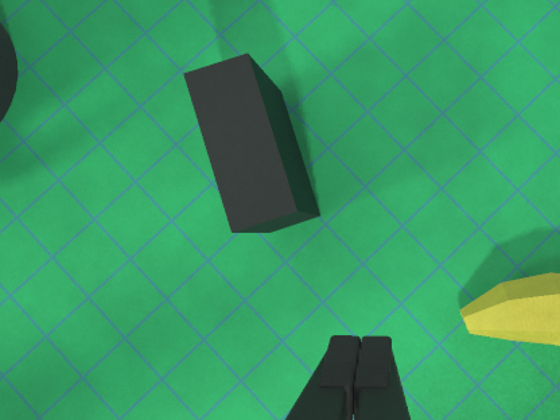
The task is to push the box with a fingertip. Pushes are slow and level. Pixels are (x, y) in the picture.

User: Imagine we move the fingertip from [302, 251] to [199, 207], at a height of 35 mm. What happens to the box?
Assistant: It slides, and turns clockwise by about 35° (seen from above).
